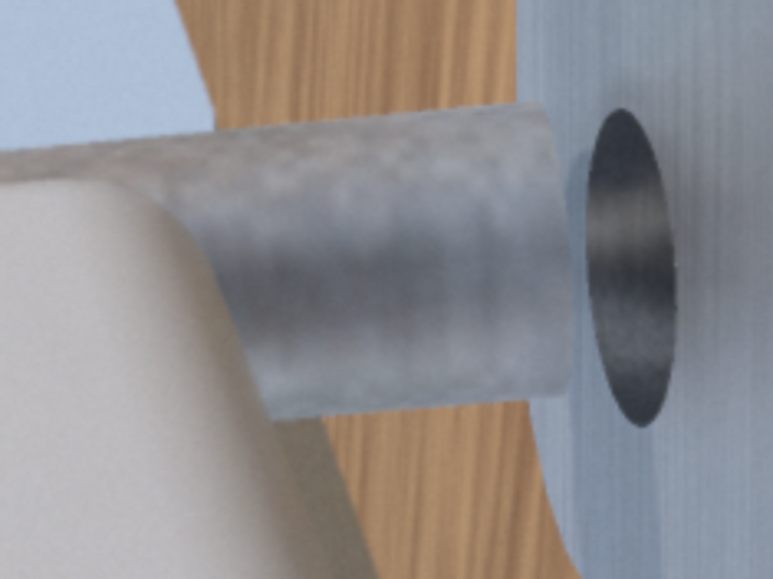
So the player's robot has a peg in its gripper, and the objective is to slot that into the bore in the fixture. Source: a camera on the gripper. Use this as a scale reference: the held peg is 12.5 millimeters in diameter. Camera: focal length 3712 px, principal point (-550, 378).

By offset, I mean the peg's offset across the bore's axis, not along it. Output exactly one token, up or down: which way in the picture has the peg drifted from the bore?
up
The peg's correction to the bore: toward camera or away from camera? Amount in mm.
Toward camera, 4.7 mm.
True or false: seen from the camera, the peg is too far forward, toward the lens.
False
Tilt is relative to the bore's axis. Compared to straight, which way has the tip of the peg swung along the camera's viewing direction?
Toward the camera
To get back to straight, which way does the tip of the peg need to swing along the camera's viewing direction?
Away from the camera
